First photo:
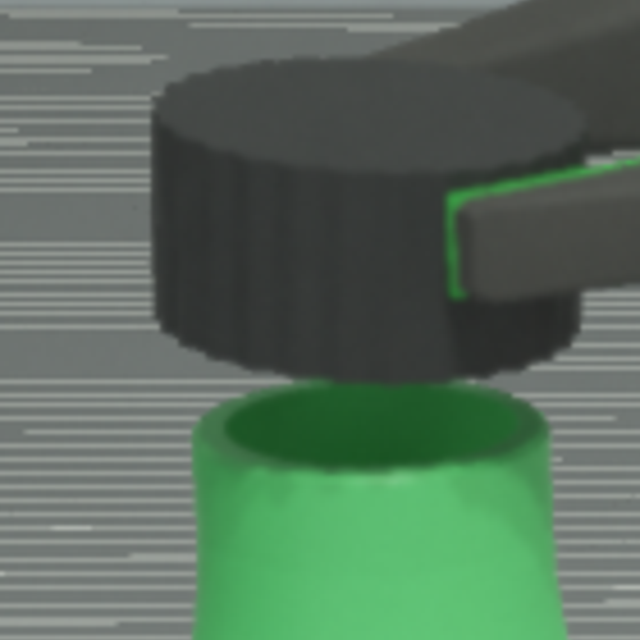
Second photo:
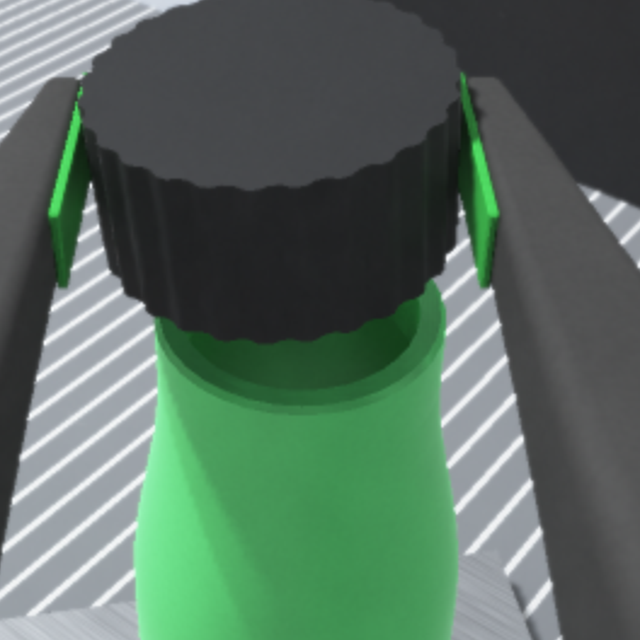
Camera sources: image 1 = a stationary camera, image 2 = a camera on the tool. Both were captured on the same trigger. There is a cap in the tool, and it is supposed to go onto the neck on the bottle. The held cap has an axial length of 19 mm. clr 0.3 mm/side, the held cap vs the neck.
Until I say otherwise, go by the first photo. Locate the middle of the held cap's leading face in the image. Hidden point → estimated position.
(368, 317)
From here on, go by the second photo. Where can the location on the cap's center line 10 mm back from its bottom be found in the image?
(274, 149)
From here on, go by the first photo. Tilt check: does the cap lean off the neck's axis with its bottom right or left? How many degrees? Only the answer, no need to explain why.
3° left
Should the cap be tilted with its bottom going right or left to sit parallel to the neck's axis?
Right
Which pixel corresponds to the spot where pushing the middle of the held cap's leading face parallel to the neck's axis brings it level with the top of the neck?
(372, 432)
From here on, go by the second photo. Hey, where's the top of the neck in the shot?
(299, 304)
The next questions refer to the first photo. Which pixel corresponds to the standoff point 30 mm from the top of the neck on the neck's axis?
(358, 109)
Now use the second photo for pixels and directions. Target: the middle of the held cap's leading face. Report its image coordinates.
(280, 221)
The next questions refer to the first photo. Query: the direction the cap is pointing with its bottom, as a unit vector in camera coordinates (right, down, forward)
[-0.07, 0.88, 0.47]
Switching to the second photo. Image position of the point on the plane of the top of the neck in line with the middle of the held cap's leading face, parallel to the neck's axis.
(279, 296)
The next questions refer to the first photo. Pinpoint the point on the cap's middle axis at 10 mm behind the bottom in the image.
(369, 212)
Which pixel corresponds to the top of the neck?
(371, 423)
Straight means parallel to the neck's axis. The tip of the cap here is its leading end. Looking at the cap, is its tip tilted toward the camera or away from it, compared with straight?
away
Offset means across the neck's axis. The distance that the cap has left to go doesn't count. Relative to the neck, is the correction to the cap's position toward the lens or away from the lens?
Away from the lens
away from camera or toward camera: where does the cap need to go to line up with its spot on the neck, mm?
away from camera, 2.8 mm
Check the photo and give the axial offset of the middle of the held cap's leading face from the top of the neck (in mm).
11.1
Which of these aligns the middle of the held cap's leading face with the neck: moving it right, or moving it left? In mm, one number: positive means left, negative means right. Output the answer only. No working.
0.1
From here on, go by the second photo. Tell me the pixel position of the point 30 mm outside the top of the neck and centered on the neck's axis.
(303, 85)
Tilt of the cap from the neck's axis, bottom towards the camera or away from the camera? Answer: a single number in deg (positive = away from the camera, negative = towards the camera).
1
